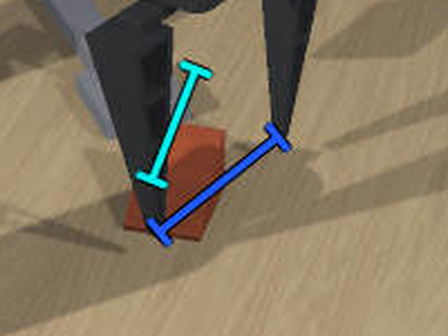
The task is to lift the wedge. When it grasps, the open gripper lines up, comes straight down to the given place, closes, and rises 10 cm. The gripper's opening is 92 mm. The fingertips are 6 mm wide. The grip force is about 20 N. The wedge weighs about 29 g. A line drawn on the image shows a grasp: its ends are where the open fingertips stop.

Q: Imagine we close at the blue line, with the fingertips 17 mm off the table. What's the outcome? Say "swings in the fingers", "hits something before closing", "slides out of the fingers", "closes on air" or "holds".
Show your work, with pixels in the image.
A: Open fingertips: [159, 231] and [277, 137]
Way in: clear.
The fingers overlap it by 3 mm from their tips.
They meet a corner or a slope.
That's too steep for friction to hold.
Answer: slides out of the fingers
